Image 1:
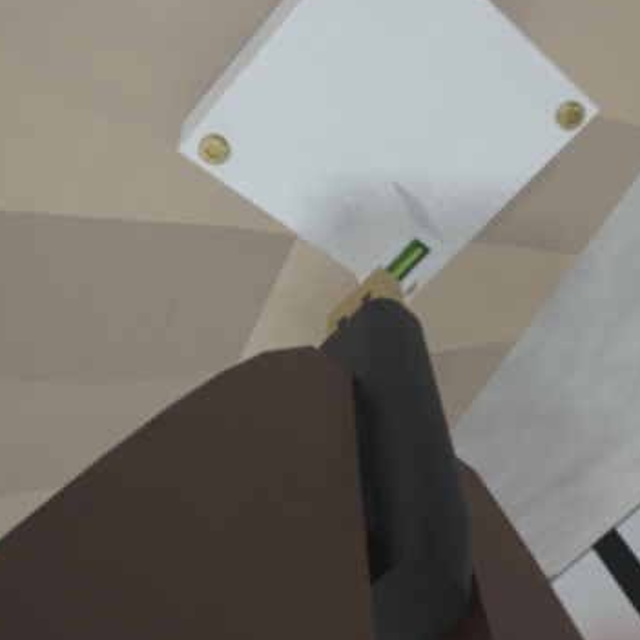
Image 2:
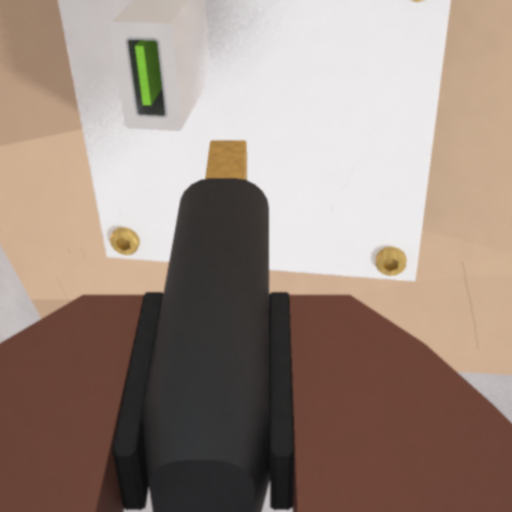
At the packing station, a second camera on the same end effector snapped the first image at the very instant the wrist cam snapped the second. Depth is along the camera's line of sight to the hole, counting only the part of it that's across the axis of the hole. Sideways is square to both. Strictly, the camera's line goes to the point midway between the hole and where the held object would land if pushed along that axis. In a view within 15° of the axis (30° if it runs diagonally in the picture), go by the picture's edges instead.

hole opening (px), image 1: (402, 265)
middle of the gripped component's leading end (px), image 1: (363, 299)
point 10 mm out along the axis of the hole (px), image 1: (415, 292)
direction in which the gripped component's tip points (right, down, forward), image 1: [0.00, -0.31, 0.95]
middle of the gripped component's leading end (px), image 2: (229, 183)
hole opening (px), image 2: (147, 78)
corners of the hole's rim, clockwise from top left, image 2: (127, 39), (157, 40), (165, 115), (137, 114)
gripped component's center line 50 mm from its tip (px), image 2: (203, 510)
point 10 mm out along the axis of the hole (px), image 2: (128, 105)
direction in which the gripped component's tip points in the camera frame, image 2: [0.00, -0.63, 0.78]
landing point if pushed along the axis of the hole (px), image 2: (267, 89)
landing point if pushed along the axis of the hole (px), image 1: (335, 211)

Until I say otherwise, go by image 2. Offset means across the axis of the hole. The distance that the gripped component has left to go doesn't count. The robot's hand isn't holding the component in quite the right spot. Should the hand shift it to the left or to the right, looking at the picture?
It should shift it to the left.

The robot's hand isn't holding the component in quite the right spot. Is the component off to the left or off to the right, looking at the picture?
It's off to the right.

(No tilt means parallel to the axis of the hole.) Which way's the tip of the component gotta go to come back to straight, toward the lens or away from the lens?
Toward

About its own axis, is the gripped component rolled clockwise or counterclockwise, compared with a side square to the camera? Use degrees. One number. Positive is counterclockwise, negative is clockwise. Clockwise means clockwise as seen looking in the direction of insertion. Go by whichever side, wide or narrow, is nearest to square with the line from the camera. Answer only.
6
